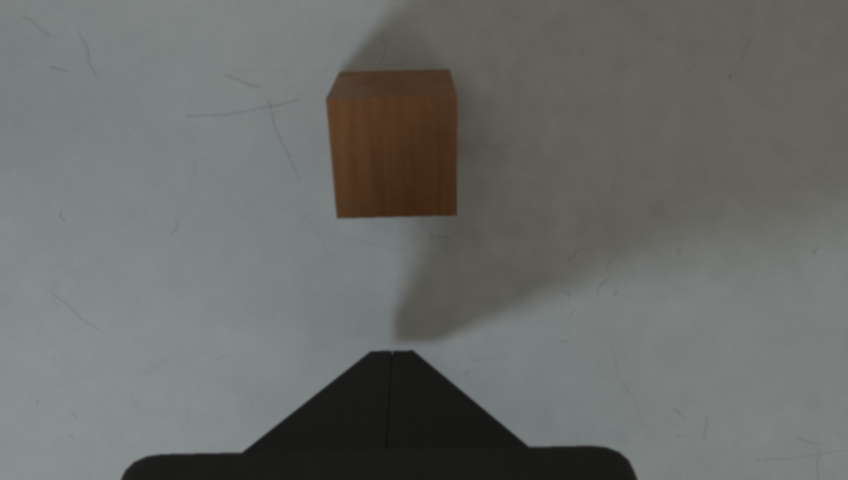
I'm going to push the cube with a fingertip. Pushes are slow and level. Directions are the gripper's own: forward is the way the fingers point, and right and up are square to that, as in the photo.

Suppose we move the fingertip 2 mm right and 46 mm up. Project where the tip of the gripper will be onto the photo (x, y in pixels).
[396, 165]

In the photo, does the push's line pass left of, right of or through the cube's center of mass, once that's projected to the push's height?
Through it

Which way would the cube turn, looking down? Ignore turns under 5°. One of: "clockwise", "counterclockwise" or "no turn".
no turn

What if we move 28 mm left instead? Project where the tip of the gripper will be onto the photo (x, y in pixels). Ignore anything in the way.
[268, 363]

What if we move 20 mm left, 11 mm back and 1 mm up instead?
[292, 390]

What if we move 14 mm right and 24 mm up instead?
[459, 268]

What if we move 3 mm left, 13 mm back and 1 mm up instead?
[378, 397]

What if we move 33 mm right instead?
[538, 358]
